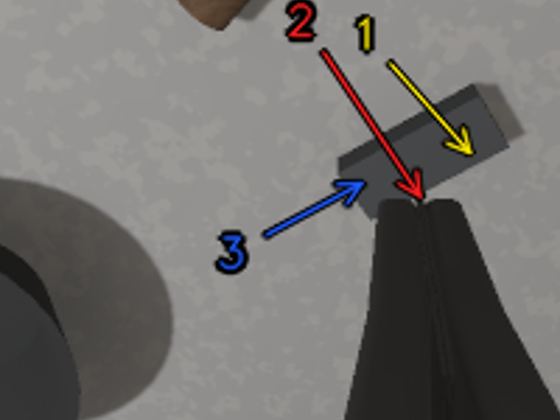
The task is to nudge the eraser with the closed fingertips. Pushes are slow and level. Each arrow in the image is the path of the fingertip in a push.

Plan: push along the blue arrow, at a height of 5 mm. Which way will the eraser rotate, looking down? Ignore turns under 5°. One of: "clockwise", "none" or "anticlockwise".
none
